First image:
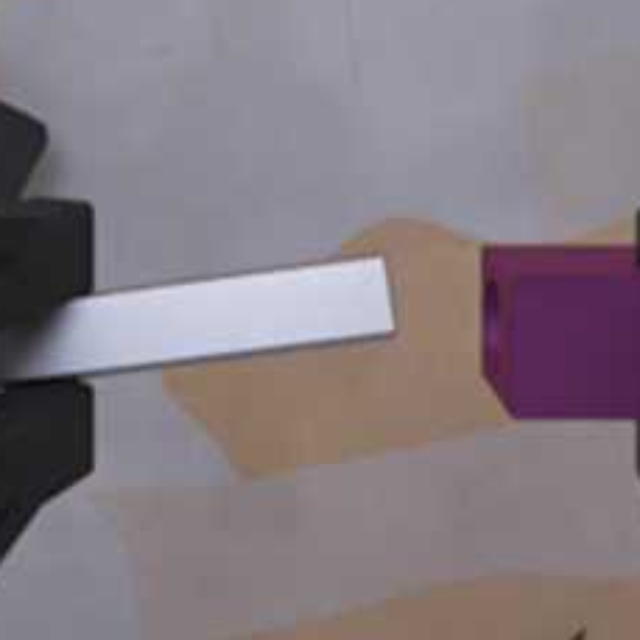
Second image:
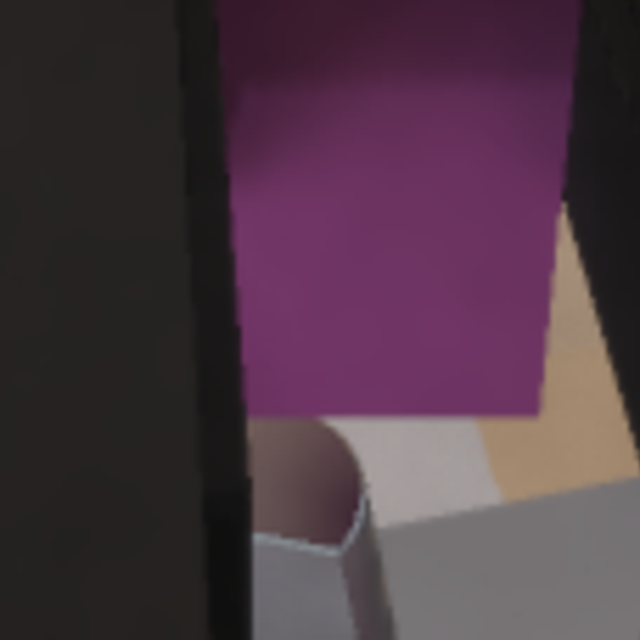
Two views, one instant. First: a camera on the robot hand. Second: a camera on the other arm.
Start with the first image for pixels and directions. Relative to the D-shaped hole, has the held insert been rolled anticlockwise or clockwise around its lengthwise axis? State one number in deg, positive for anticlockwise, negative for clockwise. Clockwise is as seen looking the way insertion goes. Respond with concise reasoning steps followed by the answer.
Across its tip, its midline runs from [383, 252] to [397, 338]
Matched to the D-shaped hole, that would run from [383, 253] to [396, 336]
So it's rolled about 17° anticlockwise
Answer: +17
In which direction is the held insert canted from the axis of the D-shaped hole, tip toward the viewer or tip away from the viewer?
toward
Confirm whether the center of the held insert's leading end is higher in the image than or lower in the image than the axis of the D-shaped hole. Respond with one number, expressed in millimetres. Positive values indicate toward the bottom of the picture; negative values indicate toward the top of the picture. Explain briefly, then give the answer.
Tip at [390, 294], D-shaped hole at [493, 327]
Gap along the axis ≈ 9.6 mm
Pushed straight in, it lands at [498, 295]
Its miss has a component of 32.2 px toward the top of the picture
Scale that way ≈ 11.5 px/mm
Offset = 32.2 / 11.5 = 2.8 mm
Answer: -2.8
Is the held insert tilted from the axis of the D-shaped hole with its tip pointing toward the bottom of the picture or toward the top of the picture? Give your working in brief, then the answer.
Tip at [390, 294]
30 mm back along its center line: [61, 338]
If it were straight, that would be at [54, 292]
The difference has a component of 46.1 px toward the bottom of the picture
At about 11.41 px/mm, that's 46.1 / 11.41 = 4.0 mm
Its rear end leans asin(4.0 / 30) = 8° that way, so its tip points toward the top of the picture
Answer: up
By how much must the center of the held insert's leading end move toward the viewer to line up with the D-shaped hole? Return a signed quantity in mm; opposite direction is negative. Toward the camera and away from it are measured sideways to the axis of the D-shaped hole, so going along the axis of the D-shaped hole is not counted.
-3.0
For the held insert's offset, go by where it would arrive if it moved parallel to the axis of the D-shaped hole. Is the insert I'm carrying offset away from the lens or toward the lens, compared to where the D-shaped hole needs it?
It's offset toward the lens.
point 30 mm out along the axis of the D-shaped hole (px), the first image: [162, 325]
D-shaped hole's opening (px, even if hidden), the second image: [360, 287]
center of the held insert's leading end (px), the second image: [277, 490]
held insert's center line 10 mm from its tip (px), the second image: [308, 619]
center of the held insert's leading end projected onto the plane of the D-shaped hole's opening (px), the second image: [280, 335]
